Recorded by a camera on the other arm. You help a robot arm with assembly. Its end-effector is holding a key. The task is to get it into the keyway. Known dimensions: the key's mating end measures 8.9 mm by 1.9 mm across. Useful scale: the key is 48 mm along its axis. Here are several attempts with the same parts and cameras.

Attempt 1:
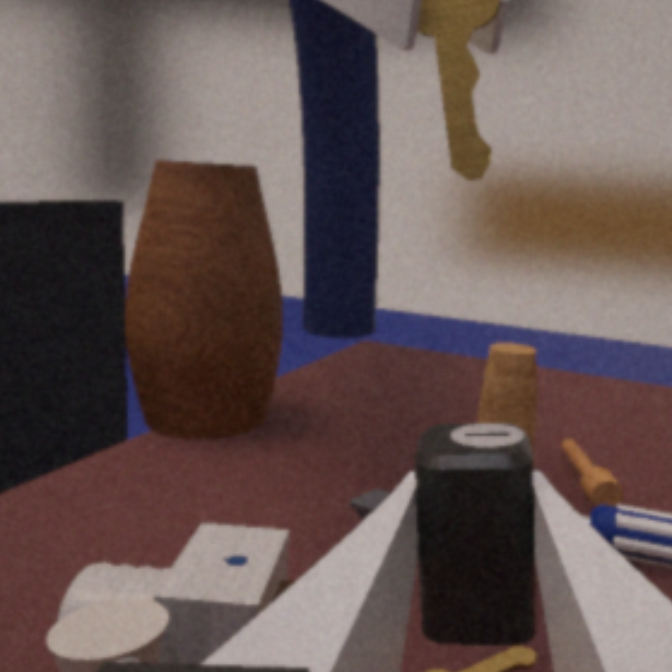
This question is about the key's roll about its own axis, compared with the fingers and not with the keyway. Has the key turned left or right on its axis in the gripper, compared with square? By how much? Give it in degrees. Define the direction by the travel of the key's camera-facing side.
Left, 29°
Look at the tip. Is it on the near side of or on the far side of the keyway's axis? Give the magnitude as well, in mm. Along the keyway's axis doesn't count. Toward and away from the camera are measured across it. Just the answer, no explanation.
Far side, 9 mm
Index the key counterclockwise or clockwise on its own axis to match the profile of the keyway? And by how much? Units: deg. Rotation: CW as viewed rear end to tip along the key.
Counterclockwise, 5°
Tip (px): (475, 179)

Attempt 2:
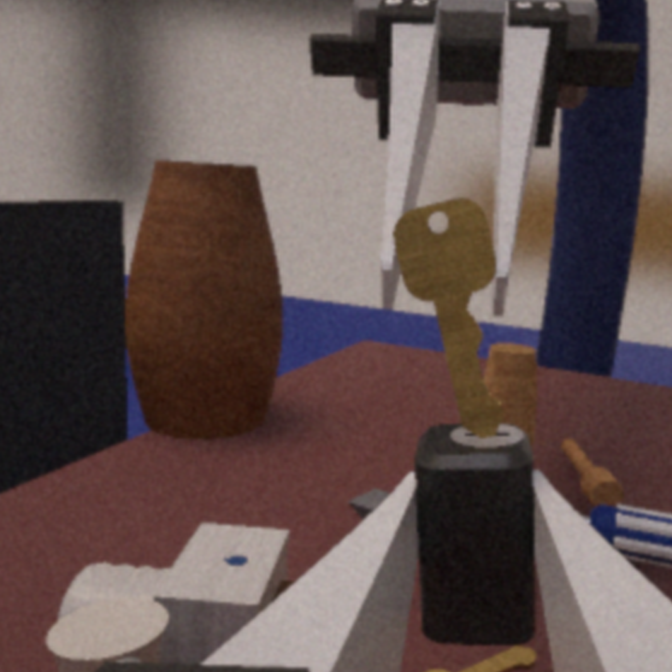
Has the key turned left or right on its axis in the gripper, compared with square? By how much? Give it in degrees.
0°
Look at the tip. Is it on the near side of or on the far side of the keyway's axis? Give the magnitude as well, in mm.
Near side, 2 mm
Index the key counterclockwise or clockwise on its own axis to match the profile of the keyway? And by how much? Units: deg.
0°
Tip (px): (487, 436)

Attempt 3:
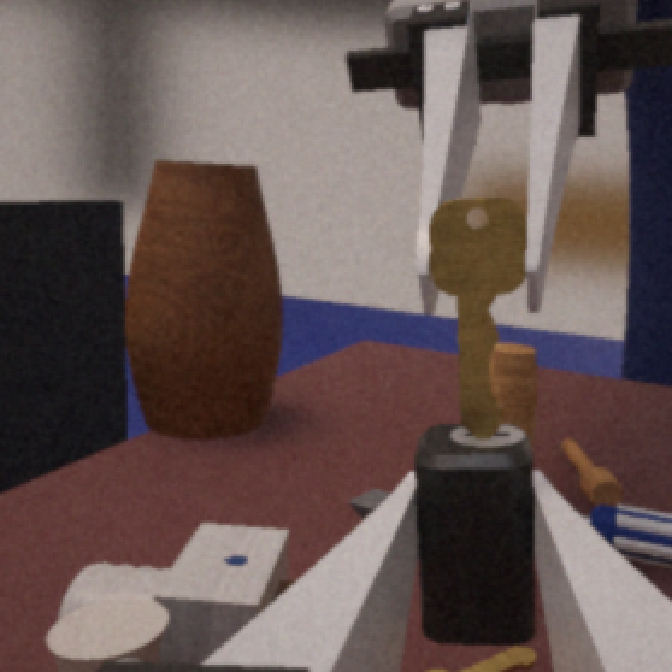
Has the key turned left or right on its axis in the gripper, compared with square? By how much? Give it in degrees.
Right, 7°
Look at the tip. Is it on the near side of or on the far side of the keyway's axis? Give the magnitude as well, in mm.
Near side, 2 mm
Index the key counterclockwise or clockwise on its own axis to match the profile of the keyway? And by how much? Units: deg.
Clockwise, 1°
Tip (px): (483, 437)

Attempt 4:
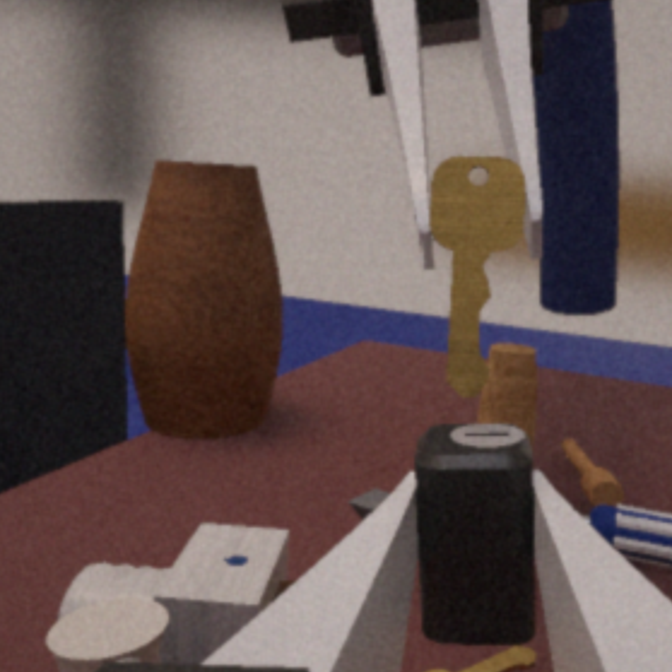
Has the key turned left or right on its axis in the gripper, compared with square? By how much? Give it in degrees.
Right, 1°
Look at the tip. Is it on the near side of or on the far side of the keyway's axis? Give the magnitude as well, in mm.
Near side, 1 mm
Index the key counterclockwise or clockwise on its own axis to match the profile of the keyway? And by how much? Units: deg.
Clockwise, 2°
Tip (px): (468, 396)

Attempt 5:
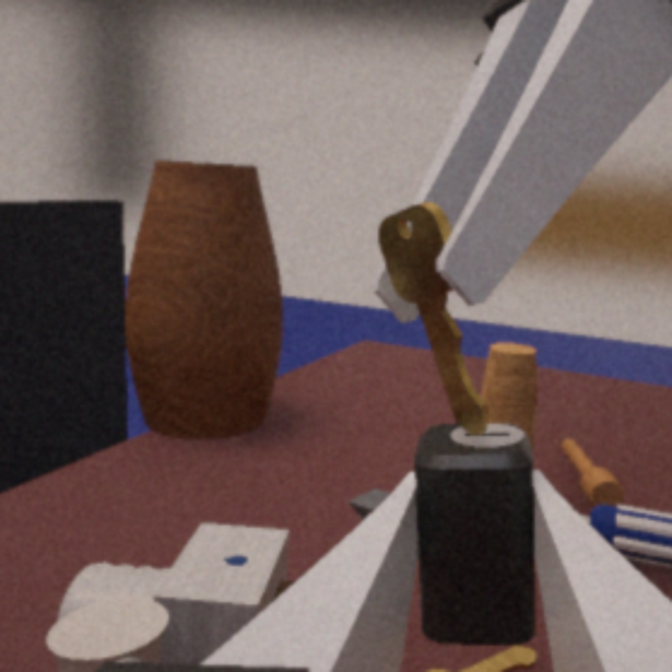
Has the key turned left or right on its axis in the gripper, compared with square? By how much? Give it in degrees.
0°
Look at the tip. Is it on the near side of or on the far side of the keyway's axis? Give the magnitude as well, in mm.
Near side, 1 mm
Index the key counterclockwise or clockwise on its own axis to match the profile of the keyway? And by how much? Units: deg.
Counterclockwise, 42°
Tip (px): (478, 433)

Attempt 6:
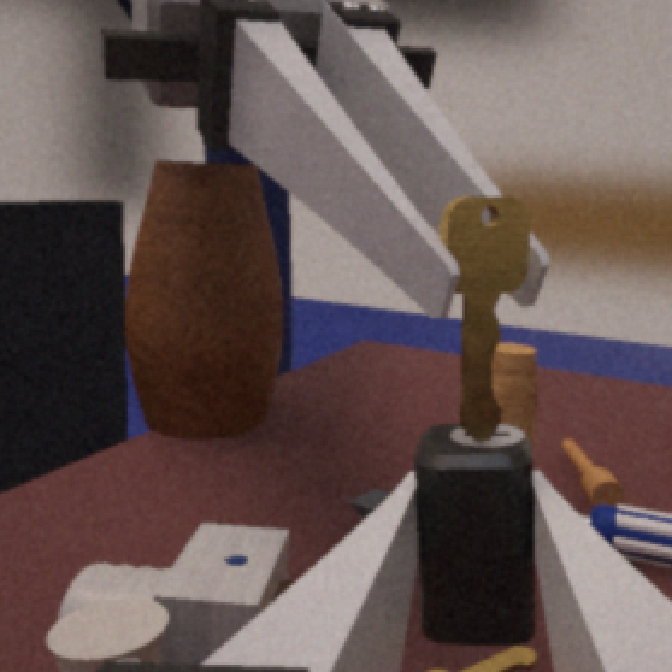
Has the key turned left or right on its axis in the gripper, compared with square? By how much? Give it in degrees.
Left, 1°
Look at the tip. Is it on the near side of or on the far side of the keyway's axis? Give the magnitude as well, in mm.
Near side, 5 mm
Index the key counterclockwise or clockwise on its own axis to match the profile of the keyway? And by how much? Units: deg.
Clockwise, 33°
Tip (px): (481, 439)

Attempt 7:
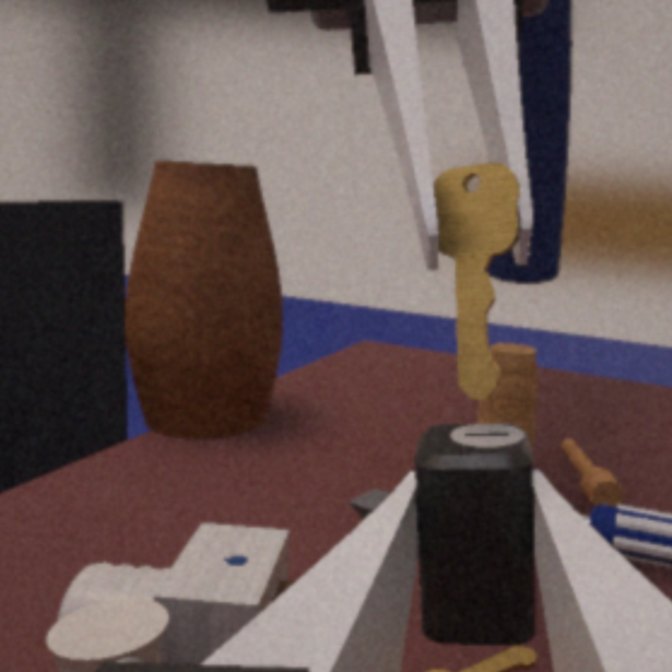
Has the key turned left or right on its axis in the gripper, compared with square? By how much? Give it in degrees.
Left, 26°
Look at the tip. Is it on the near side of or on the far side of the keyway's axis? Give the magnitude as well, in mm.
Near side, 1 mm
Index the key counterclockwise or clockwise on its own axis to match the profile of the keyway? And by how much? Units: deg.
Counterclockwise, 20°
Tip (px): (481, 399)

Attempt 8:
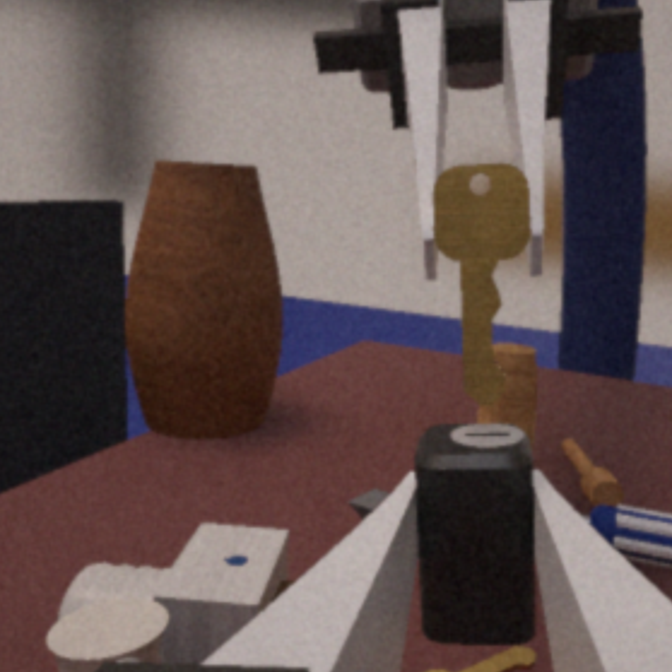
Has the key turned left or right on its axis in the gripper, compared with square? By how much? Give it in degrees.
0°
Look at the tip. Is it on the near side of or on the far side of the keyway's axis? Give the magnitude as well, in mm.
0 mm
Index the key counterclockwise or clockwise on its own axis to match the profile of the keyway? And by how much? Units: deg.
0°
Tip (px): (486, 404)
